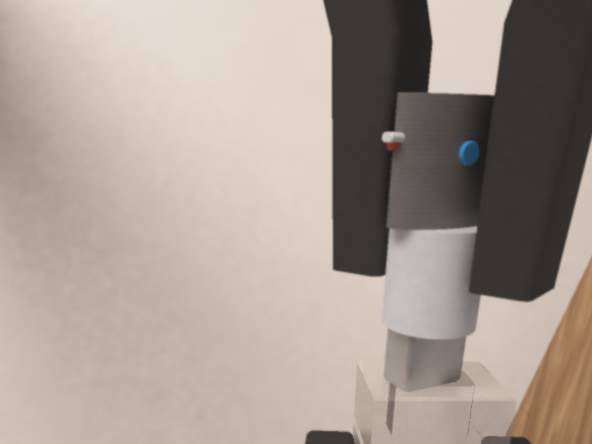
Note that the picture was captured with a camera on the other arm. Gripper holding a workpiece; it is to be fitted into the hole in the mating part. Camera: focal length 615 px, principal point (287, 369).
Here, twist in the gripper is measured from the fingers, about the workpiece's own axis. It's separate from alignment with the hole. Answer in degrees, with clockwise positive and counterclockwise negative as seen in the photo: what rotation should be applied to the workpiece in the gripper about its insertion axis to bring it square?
-25°
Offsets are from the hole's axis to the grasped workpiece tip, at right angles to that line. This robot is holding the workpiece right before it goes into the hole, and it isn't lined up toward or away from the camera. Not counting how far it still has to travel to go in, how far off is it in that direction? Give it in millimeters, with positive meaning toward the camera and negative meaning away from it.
+1.9 mm
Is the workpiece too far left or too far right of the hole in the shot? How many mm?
Left, 1.4 mm
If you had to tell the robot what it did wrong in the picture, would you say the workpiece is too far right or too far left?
I'd say it's too far left.
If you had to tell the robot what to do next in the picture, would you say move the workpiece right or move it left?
I'd say move it right.
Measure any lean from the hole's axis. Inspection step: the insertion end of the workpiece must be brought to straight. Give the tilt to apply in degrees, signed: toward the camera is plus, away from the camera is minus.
3°
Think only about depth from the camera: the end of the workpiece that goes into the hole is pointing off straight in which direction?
Away from the camera
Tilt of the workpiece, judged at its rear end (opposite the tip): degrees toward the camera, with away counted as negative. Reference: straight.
3°
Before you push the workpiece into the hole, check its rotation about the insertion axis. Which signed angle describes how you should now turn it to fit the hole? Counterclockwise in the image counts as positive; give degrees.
-25°
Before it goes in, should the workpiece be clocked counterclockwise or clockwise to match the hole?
clockwise
